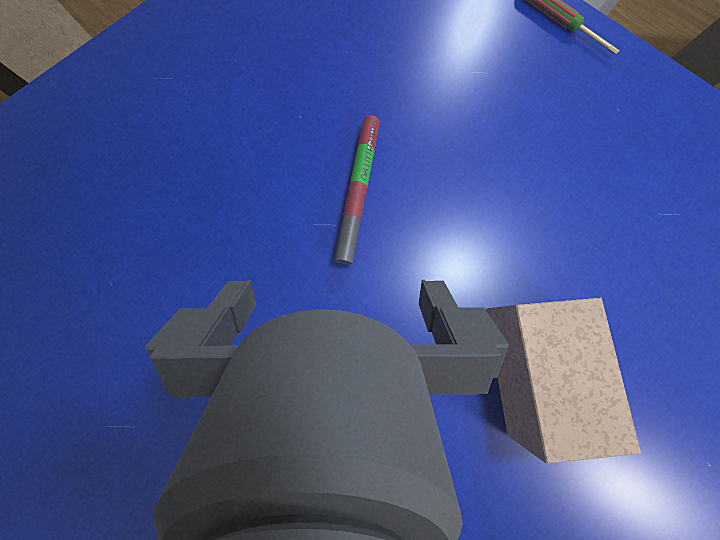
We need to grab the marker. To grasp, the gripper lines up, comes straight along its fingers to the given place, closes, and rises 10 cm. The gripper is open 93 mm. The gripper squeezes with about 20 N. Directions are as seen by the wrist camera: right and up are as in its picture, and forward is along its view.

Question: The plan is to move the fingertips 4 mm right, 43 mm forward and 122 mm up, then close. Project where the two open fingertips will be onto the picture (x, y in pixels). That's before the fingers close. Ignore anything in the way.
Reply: [282, 116] and [412, 117]

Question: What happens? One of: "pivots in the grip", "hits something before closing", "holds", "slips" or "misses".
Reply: misses

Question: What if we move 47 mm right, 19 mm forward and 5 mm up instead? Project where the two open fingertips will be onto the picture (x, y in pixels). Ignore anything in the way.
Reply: [340, 281] and [487, 281]

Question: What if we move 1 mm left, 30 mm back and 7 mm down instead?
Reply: [225, 313] and [431, 312]

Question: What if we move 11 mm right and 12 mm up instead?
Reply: [274, 270] and [440, 270]

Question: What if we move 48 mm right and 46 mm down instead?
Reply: [339, 374] and [504, 373]

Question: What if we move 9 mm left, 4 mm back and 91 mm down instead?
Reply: [234, 459] and [404, 456]

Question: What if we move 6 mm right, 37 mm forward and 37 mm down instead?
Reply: [283, 340] and [416, 339]

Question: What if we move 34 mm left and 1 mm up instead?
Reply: [193, 290] and [359, 290]

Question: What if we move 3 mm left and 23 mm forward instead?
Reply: [262, 289] and [406, 288]
